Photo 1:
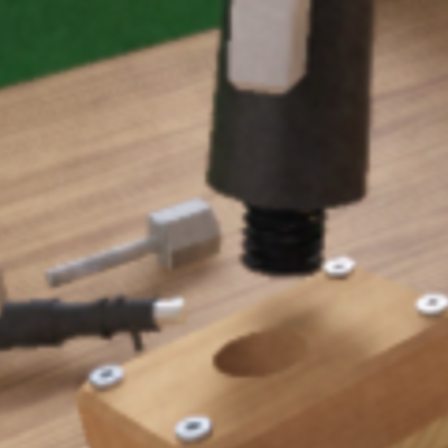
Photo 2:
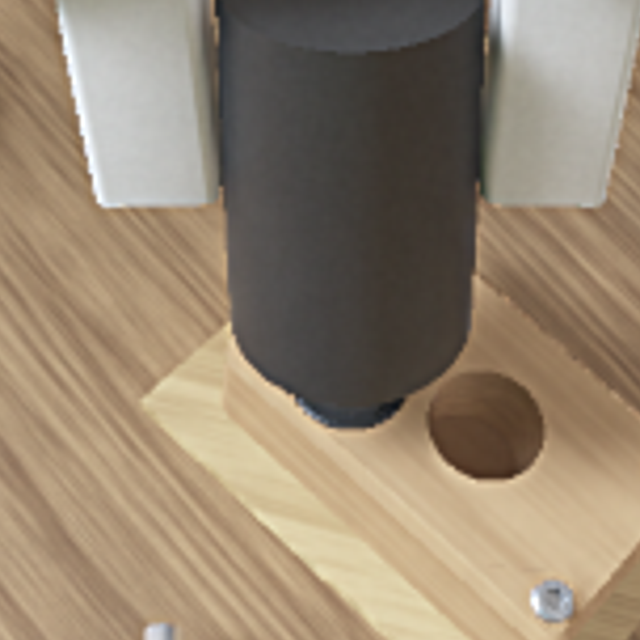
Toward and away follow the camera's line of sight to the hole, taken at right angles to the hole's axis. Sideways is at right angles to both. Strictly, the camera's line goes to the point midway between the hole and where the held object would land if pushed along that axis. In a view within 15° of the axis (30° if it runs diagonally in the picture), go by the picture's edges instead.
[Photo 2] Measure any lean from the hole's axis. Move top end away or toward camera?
toward
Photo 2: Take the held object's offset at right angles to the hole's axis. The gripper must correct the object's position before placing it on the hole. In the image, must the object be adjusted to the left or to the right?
To the right
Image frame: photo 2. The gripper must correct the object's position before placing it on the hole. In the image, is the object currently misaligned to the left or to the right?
To the left
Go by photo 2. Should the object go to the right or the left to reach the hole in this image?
The right
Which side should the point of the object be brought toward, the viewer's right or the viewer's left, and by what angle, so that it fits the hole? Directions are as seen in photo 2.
The viewer's left, 11°
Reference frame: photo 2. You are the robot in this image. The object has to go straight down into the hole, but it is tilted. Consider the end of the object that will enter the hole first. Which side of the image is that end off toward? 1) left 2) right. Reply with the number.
2
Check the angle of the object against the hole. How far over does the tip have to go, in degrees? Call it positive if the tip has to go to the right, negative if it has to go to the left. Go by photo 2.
-11°
